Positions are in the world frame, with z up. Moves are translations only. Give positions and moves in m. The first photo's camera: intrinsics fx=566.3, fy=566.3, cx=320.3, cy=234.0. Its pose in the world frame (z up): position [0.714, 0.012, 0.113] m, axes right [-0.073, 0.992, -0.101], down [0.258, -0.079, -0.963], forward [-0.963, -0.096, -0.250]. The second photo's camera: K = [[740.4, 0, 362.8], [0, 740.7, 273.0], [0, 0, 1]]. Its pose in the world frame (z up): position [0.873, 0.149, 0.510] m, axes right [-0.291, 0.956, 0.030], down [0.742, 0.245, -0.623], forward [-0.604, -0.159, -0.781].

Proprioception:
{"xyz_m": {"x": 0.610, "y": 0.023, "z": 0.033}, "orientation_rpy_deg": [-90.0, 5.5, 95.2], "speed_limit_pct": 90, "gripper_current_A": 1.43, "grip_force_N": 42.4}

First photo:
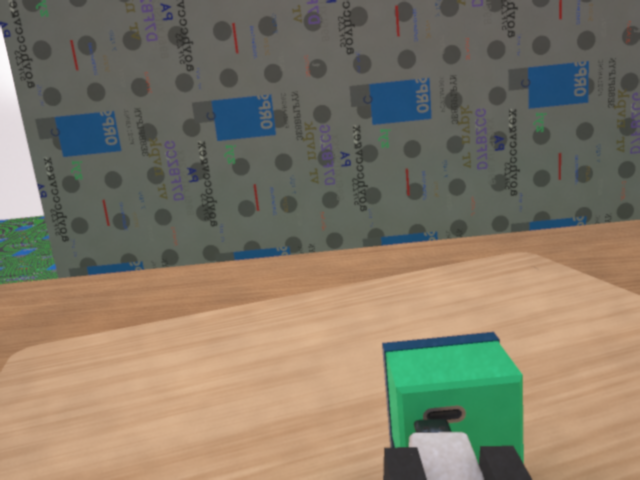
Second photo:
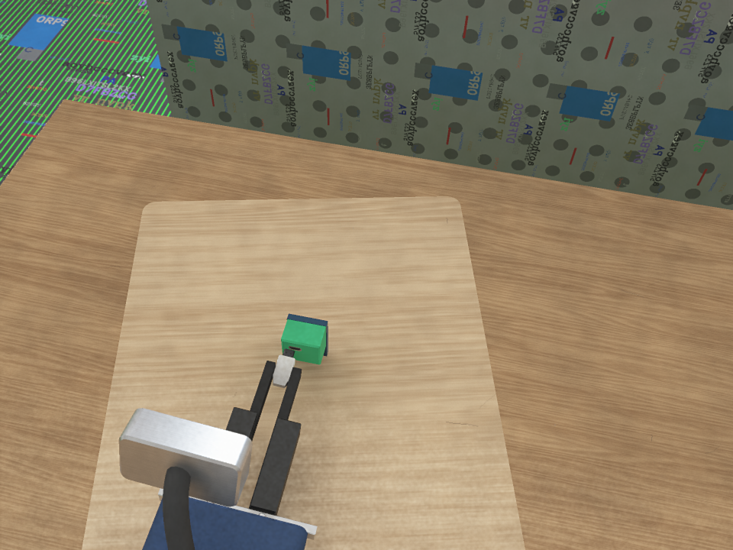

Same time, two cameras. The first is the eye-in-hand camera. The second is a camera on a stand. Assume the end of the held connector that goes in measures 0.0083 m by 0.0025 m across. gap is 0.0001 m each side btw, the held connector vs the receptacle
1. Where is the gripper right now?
{"x": 0.610, "y": 0.023, "z": 0.033}
